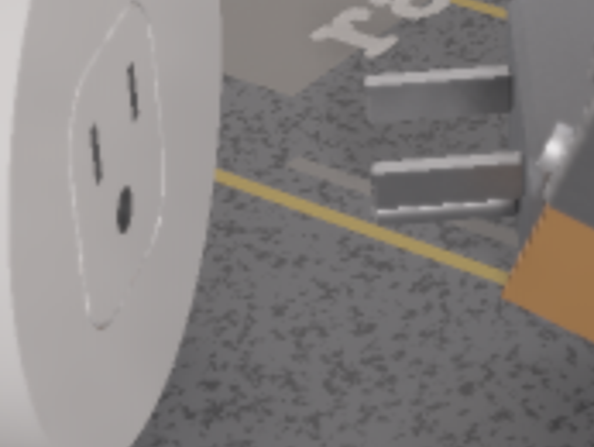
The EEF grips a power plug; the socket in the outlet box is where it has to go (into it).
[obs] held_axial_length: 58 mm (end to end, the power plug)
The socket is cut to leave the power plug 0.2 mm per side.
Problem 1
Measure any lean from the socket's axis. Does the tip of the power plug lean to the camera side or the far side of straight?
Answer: It leans to the camera side, by 12°.
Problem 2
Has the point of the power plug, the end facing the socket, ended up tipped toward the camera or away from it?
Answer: Toward the camera
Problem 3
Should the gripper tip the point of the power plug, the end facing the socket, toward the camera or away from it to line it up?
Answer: Away from it
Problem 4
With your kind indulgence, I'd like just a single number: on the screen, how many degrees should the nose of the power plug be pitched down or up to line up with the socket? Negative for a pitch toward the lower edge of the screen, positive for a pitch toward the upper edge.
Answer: +9°
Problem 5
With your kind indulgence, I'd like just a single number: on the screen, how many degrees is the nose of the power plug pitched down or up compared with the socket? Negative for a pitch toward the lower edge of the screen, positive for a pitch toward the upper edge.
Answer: -9°
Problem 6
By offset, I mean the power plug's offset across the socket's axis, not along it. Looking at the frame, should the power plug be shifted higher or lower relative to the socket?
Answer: Lower
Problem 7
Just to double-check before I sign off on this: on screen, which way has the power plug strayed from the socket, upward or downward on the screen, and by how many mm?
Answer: Upward, 1.1 mm
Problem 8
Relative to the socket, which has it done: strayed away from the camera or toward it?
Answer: away
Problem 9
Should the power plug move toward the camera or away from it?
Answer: toward
